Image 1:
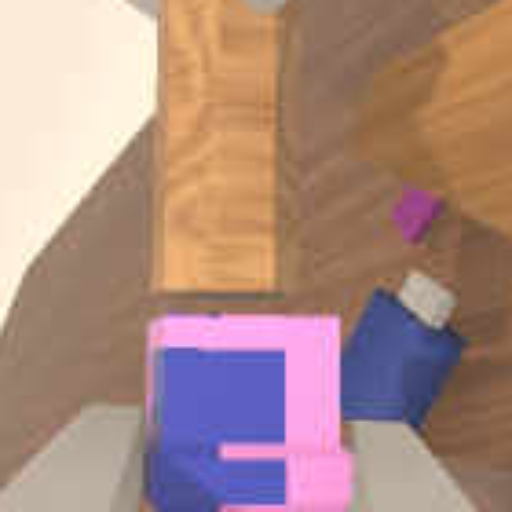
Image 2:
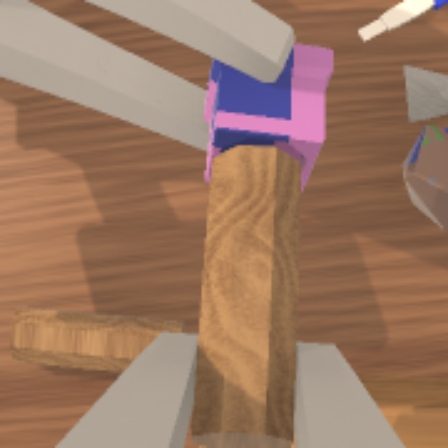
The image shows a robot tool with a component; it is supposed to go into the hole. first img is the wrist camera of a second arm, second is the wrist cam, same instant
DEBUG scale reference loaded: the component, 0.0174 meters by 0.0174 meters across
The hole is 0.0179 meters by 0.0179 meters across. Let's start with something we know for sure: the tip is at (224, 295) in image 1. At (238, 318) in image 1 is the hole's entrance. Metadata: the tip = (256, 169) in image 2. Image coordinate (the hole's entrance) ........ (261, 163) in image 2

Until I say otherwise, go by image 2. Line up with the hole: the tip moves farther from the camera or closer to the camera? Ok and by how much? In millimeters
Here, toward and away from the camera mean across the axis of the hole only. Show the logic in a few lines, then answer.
Image 2: tip at (256, 169), hole at (261, 163)
Image 1: tip at (224, 295), hole at (238, 318)
Let g be the gap along the axis, d the offset away from image 2's camera, and s the offset to the right in image 2
s ≈ -1.0 mm
In image 2 it looks 1.3 mm out along the axis: 0.85 g + 0.52 d = 1.3
In image 1 it looks -1.8 mm across the axis (right is positive): 0.96 d - 0.29 s = -1.8
Solving: g = 2.9 mm, d = -2.2 mm
Final answer: 2.2 mm farther

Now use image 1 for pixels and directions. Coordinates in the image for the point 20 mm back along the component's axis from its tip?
(227, 140)

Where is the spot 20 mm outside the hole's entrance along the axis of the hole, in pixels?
(240, 164)

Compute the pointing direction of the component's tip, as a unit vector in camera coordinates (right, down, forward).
[-0.01, 1.00, -0.01]

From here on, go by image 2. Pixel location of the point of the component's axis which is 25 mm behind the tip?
(250, 285)

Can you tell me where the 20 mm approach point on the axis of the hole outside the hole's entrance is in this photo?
(257, 252)

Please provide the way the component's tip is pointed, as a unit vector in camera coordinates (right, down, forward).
[0.04, -0.93, 0.36]

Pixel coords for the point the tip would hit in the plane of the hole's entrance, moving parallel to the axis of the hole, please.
(256, 157)

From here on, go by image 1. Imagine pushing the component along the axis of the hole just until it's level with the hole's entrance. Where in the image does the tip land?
(224, 317)

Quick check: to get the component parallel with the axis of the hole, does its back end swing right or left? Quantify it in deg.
0°
